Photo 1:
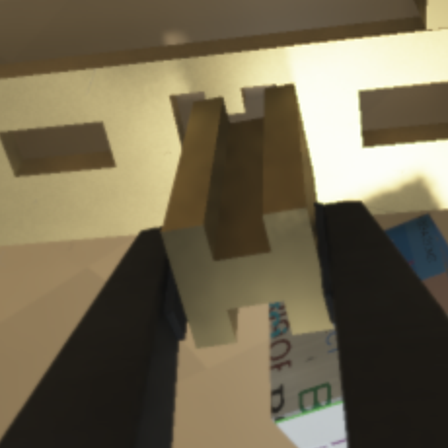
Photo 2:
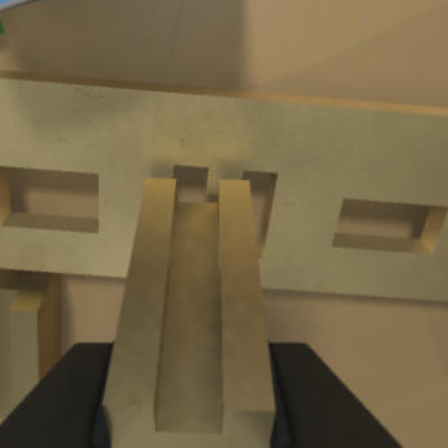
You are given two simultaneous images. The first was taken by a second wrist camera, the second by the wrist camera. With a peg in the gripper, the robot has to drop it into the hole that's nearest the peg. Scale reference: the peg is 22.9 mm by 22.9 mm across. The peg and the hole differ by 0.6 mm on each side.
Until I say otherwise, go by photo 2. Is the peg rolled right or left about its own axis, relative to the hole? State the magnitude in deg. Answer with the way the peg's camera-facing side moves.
left, 5°
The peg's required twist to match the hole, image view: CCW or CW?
CW
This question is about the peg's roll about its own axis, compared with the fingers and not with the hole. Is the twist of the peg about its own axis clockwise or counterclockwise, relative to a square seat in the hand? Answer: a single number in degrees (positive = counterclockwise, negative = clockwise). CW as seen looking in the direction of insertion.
0
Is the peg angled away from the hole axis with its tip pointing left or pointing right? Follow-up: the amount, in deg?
right, 2°
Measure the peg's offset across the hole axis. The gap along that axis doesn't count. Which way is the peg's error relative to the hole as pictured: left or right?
Left
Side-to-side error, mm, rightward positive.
-6 mm
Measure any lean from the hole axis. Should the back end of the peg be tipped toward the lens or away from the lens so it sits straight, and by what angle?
Toward the lens, 11°
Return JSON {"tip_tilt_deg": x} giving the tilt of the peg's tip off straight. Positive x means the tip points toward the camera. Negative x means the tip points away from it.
{"tip_tilt_deg": 11}
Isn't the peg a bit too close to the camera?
Yes
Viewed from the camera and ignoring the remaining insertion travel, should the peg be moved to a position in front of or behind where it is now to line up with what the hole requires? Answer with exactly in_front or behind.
behind
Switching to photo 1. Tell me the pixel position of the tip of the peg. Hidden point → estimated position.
(254, 137)
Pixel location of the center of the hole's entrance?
(230, 132)
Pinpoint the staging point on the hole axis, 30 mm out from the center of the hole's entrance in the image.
(224, 229)
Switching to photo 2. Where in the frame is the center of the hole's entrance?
(220, 214)
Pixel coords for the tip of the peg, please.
(197, 217)
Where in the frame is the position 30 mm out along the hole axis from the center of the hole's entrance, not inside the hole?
(228, 301)
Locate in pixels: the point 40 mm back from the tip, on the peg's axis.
(191, 386)
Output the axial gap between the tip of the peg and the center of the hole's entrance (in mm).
3 mm
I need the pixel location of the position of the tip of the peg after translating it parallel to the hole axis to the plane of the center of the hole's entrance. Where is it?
(197, 211)
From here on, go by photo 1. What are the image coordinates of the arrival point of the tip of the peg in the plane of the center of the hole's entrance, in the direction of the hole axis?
(254, 130)
